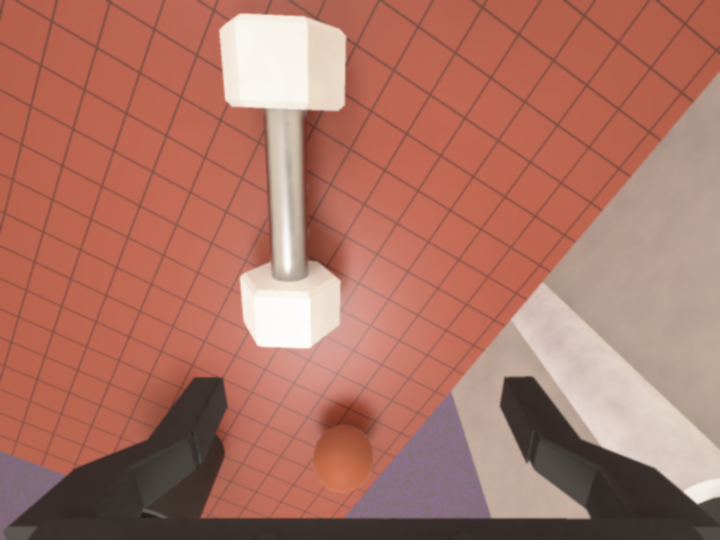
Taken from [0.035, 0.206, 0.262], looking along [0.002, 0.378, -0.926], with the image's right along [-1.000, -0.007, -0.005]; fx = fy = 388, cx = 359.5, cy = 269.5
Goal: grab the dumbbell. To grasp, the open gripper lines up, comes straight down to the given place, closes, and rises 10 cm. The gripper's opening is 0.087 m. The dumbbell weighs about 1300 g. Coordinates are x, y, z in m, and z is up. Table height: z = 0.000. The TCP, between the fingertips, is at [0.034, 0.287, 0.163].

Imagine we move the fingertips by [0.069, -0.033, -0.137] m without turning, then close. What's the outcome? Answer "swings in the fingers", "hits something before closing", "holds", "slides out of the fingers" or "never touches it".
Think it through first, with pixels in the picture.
Open fingertips: [178, 197] and [320, 197]
Their height above the table: 0.025 m
Way in: clear.
The fingers overlap it by 0.015 m from their tips.
Width at the pads: 0.023 m
Once gripped, the pads press on it head-on.
Weight: about 1300 g
Center of mass: [287, 198], 0.000 m horizontally from the middle of where it's gripped
The pads can hold that.
Answer: holds

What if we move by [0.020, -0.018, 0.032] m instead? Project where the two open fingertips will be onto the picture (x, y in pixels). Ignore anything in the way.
[77, 421] and [468, 420]

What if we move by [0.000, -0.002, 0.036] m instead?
[173, 491] and [555, 491]
